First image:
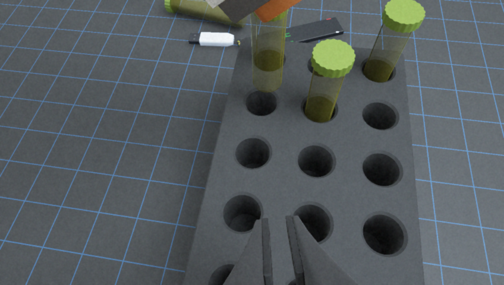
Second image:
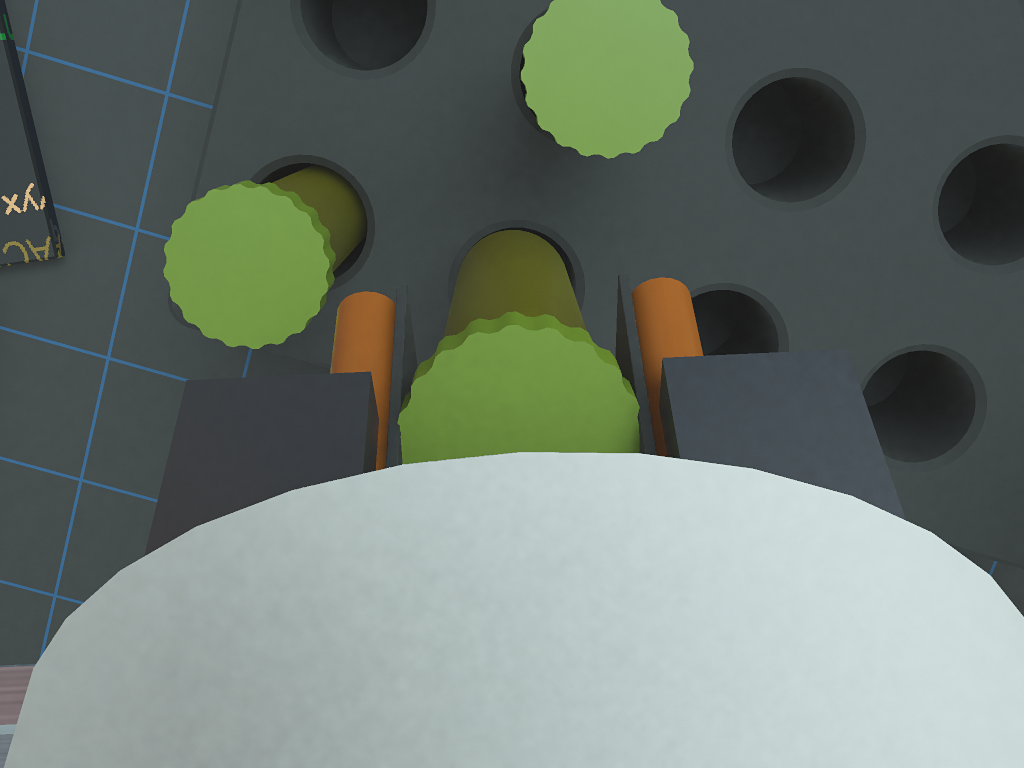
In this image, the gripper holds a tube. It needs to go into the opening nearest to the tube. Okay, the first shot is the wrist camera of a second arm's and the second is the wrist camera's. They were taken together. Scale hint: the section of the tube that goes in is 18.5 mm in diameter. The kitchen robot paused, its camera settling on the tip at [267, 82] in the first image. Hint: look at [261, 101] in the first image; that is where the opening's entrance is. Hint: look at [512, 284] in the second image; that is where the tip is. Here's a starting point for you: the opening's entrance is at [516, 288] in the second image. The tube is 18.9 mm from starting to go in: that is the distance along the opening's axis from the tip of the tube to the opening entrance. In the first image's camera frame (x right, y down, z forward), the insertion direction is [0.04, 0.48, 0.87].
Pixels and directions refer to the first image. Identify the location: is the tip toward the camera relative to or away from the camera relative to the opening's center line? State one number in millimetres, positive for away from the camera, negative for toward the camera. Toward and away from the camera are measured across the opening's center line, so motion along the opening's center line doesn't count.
1

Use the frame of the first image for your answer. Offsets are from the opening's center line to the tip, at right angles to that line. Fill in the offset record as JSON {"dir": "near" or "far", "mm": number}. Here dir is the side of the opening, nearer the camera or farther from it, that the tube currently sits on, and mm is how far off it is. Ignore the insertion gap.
{"dir": "far", "mm": 1}

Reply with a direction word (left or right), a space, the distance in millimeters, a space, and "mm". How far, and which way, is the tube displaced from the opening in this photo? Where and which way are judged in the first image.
right 4 mm

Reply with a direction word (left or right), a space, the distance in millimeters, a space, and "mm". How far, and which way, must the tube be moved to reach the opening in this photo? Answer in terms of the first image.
left 4 mm
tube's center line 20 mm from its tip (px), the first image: [267, 60]
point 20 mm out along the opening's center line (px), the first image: [261, 82]
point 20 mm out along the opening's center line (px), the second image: [517, 308]
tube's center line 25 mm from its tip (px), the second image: [514, 312]
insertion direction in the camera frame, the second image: [-0.01, -0.25, 0.97]
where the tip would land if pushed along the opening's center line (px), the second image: [511, 267]
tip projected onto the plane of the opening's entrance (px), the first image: [266, 99]

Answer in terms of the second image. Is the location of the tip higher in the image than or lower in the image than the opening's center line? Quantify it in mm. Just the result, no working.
higher, 4 mm

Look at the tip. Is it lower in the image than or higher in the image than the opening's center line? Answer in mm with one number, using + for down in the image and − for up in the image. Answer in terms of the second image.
-4

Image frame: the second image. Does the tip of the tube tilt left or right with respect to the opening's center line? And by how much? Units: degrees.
0°

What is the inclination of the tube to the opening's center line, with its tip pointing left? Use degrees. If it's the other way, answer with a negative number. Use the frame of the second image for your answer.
0
